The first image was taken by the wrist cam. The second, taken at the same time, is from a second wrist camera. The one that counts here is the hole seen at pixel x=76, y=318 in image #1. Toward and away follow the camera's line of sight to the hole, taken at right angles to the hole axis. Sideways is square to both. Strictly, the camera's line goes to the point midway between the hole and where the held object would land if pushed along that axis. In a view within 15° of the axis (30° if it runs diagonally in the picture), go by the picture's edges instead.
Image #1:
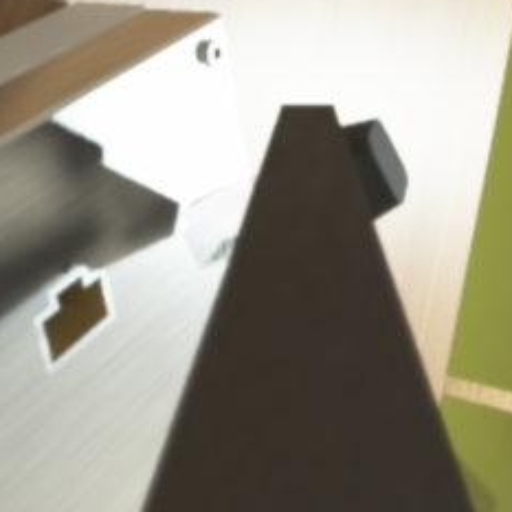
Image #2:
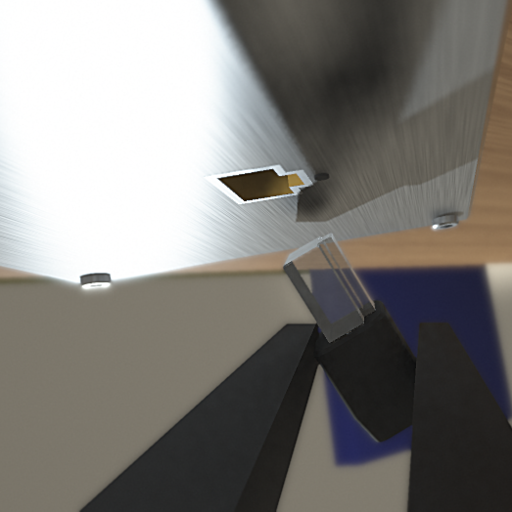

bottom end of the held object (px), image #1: (201, 236)
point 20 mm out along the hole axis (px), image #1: (183, 348)
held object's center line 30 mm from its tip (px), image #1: (364, 169)
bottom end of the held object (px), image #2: (302, 250)
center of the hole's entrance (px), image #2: (257, 185)
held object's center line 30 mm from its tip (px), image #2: (390, 394)
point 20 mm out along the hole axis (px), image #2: (275, 335)
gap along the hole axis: 4.8 mm
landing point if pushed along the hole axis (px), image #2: (298, 223)
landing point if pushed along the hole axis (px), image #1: (178, 231)
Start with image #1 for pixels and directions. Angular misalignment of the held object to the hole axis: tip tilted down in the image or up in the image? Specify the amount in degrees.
down, 29.2°
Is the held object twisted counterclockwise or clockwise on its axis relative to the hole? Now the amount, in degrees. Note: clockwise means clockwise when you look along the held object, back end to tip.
clockwise, 1.1°
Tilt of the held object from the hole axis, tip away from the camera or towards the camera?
towards
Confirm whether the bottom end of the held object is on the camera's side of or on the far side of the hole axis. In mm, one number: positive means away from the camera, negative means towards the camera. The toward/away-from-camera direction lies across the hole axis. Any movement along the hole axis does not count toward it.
18.2
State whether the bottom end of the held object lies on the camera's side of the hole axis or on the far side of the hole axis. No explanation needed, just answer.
far side
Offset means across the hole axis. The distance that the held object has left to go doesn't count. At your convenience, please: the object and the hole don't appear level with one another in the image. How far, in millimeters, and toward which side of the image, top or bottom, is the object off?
Toward the top, 15.8 mm
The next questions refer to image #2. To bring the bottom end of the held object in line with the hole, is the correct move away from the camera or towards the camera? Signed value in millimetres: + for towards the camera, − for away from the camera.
23.5
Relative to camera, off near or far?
Far
